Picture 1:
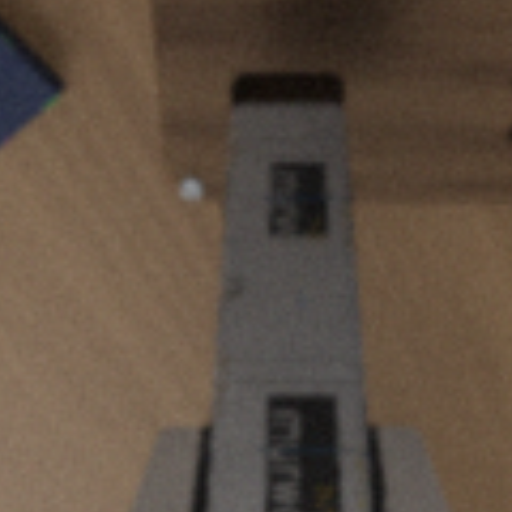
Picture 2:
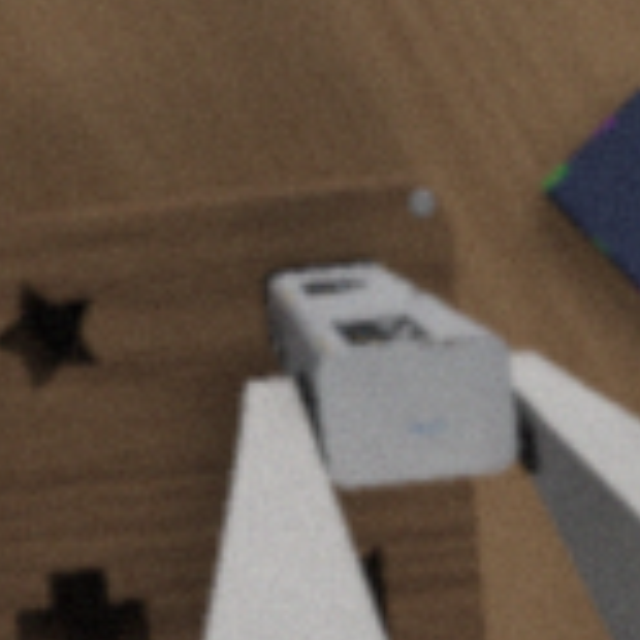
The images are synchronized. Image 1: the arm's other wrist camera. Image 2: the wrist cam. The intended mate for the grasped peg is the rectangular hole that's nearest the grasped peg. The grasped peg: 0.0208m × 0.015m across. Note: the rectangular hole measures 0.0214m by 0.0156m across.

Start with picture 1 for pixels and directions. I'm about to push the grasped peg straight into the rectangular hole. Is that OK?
Yes. It's lined up and straight, so push it straight in.
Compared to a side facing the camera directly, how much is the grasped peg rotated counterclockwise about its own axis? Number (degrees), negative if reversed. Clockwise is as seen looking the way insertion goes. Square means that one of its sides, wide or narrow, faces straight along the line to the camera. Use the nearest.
0
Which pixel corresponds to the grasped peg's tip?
x=287, y=141
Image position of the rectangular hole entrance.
x=287, y=110
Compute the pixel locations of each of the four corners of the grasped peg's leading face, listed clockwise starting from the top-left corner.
x=229, y=104, x=345, y=104, x=343, y=176, x=232, y=176
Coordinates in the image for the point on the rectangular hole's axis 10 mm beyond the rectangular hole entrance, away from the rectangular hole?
x=287, y=137
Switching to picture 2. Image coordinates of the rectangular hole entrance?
x=323, y=306
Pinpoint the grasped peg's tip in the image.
x=329, y=312
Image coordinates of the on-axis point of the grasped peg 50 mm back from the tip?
x=361, y=348
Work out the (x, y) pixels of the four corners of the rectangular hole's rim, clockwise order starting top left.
x=261, y=270, x=378, y=257, x=386, y=342, x=269, y=354
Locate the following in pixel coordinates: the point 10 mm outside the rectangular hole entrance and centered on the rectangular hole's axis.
x=329, y=311
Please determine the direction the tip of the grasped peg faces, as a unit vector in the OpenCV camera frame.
[0.02, -0.15, 0.99]
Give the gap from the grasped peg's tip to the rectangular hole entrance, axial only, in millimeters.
11.5 mm
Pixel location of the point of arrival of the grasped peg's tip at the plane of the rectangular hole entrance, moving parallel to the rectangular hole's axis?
x=323, y=306
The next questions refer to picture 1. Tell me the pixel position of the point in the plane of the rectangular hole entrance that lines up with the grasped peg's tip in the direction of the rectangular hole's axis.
x=287, y=110
